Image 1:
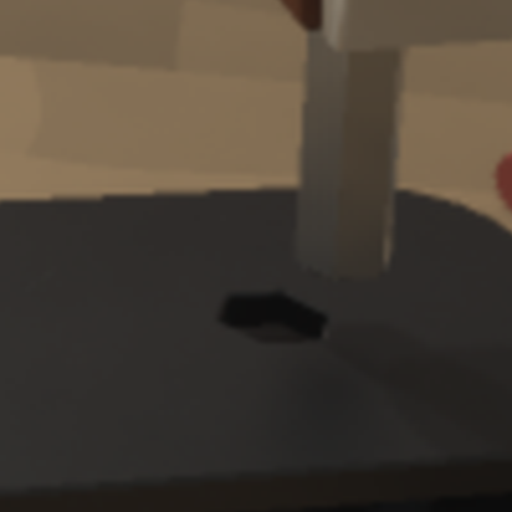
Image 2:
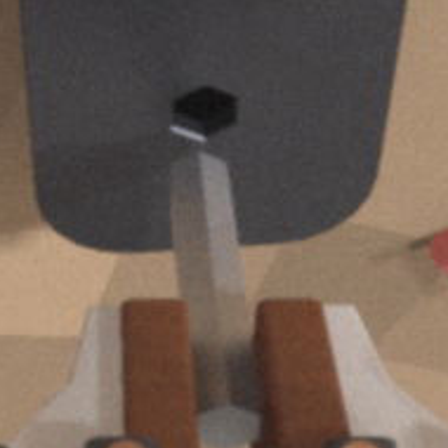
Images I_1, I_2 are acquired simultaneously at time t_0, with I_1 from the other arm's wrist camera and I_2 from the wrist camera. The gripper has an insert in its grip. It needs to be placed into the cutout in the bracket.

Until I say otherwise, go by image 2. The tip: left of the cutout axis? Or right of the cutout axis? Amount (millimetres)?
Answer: Left, 2.5 mm

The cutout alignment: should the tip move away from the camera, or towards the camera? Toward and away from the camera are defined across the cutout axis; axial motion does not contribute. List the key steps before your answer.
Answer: Image 2: tip at (197, 173), cutout at (204, 113)
Image 1: tip at (342, 259), cutout at (274, 316)
Let g be the gap along the axis, d the offset away from image 2's camera, and s the offset to the right in image 2
s ≈ -2.5 mm
In image 2 it looks 7.5 mm out along the axis: 0.72 g + 0.69 d + 0.01 s = 7.5
In image 1 it looks 5.3 mm across the axis (right is positive): 0.86 d - 0.52 s = 5.3
Solving: g = 6.0 mm, d = 4.7 mm
Final answer: Towards

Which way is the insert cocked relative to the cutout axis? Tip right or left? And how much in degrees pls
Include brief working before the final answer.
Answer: Tip at (197, 173)
30 mm back along its center line: (220, 374)
If it were straight, that would be at (234, 382)
The difference has a component of 12.3 px left
At about 9.0 px/mm, that's 12.3 / 9.0 = 1.4 mm
Its tail end leans asin(1.4 / 30) = 3° that way, so its tip points right
Final answer: Right, 3 degrees

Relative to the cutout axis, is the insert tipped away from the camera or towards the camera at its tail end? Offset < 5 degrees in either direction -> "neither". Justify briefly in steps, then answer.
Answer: If it were straight, the insert would be seen about 49° from end-on
It's seen about 46° from end-on
Its tail end leans 49 - 46 = 3° towards the camera, so its tip points away from the camera
Final answer: neither
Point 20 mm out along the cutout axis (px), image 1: (293, 102)
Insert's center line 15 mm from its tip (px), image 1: (353, 100)
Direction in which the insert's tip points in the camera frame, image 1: [0.01, 0.94, 0.33]
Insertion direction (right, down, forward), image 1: [-0.03, 0.96, 0.27]
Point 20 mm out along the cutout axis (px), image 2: (228, 233)
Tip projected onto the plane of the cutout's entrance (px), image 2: (191, 139)
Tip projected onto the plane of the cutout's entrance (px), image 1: (336, 322)
